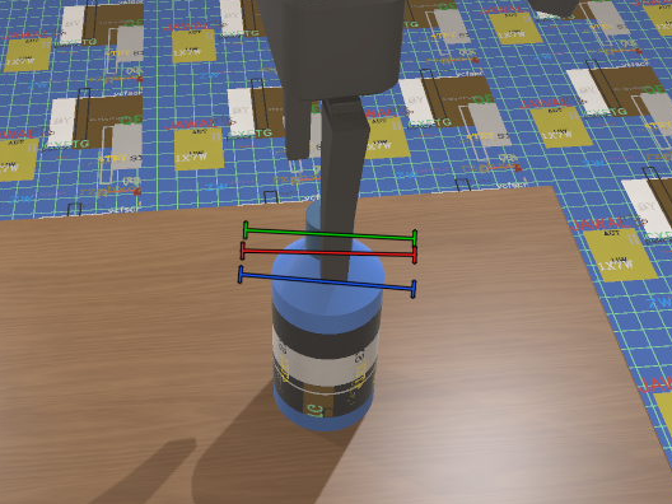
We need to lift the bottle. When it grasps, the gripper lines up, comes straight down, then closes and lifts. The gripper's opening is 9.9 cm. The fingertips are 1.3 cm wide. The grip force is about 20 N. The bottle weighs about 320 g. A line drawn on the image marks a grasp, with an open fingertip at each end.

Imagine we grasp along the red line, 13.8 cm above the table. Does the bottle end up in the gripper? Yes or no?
Yes
